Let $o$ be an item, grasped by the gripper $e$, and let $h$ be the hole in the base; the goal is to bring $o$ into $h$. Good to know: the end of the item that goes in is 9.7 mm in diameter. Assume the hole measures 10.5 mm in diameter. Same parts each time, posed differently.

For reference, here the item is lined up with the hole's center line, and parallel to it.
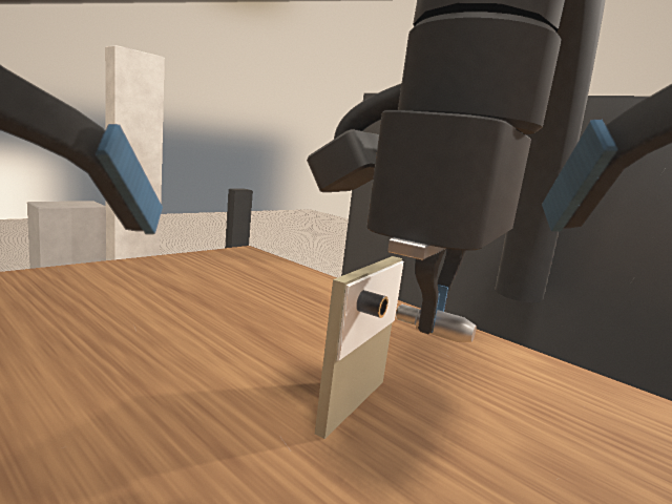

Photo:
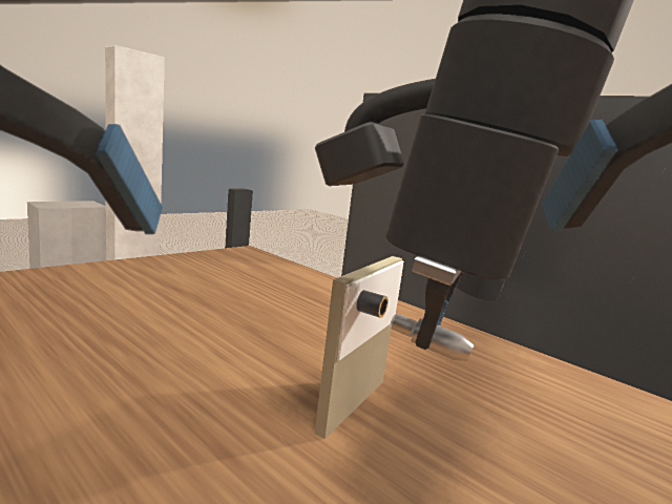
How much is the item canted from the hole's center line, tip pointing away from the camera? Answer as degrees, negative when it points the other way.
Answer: -9
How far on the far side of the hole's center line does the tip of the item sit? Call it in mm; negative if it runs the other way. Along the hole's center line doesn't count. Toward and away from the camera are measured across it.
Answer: -13

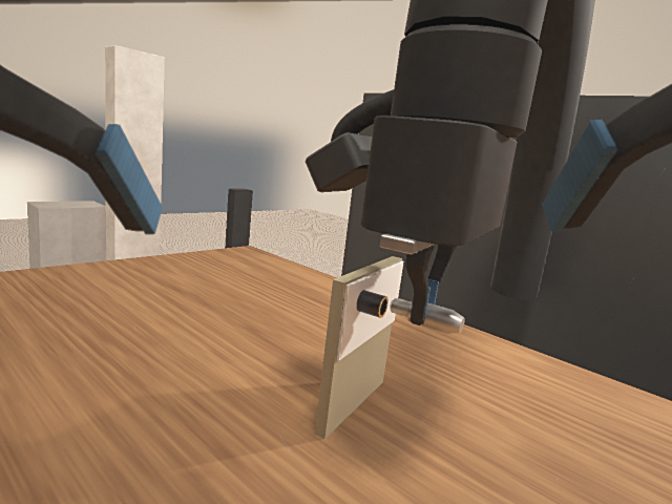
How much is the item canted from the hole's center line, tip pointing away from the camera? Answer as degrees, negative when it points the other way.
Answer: +2
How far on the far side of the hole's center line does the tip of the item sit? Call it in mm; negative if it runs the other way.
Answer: +13

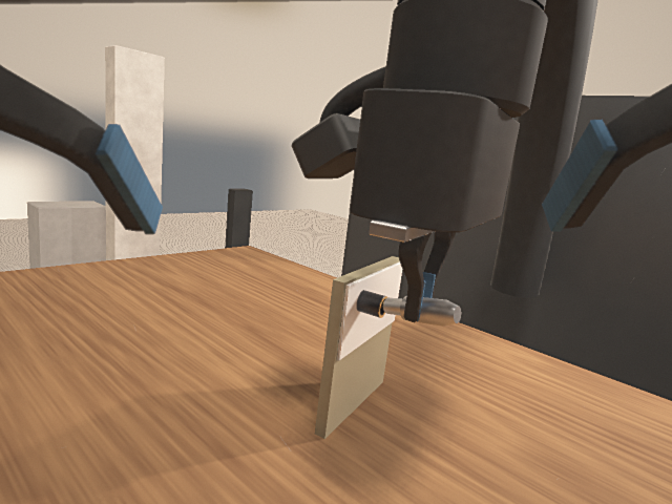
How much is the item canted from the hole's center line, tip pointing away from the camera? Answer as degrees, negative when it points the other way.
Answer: +14
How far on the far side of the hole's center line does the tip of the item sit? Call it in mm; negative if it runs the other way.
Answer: -4

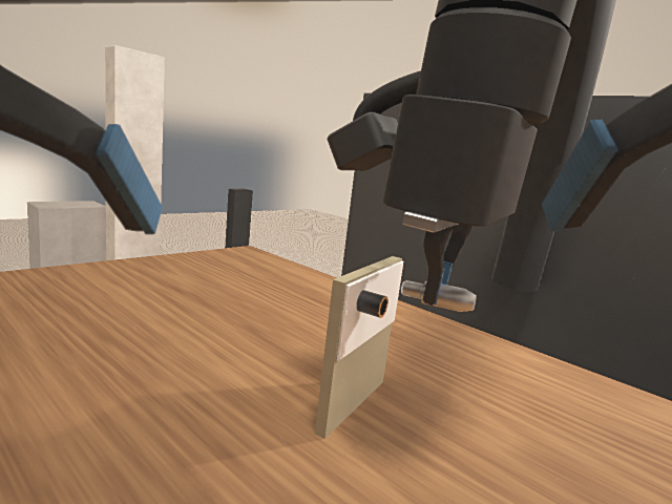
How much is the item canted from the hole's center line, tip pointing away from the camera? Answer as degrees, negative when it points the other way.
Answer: -4
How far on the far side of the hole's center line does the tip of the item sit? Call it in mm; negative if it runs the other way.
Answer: +18

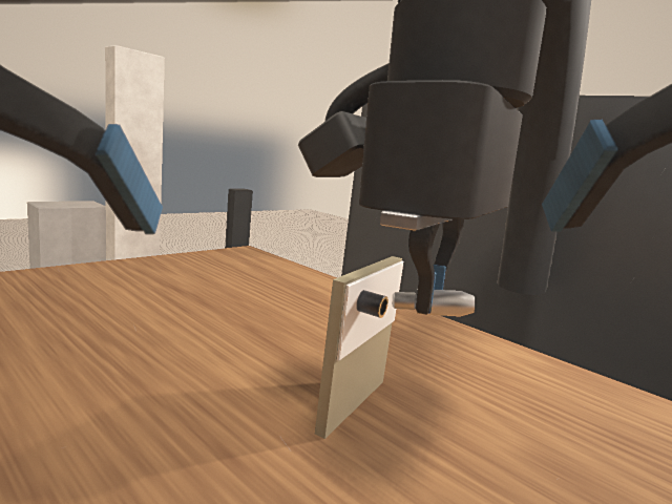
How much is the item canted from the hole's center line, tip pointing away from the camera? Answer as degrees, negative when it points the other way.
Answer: -16
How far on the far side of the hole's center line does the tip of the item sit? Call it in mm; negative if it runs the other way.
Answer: -11

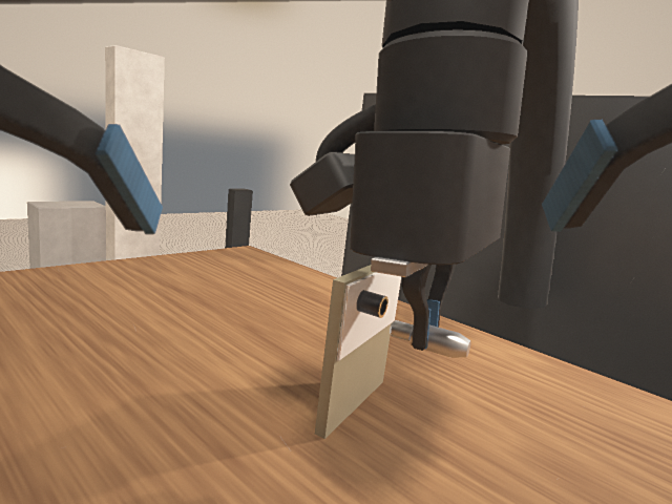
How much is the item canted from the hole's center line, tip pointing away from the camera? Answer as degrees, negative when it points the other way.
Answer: -1
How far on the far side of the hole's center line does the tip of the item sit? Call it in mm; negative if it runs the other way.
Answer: -2

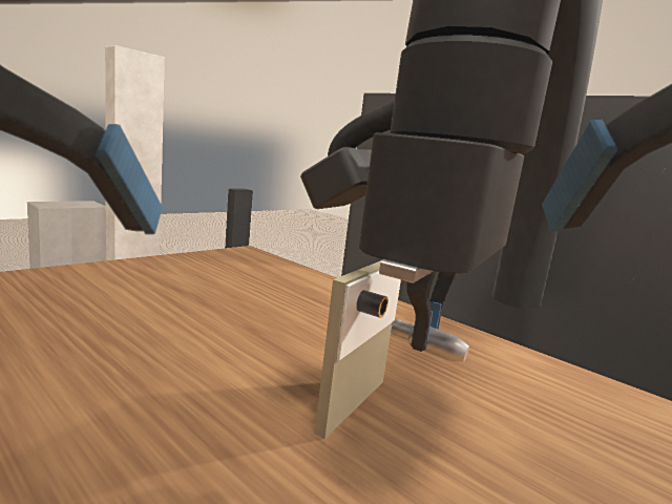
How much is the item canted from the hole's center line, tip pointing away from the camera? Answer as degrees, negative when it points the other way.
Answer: -1
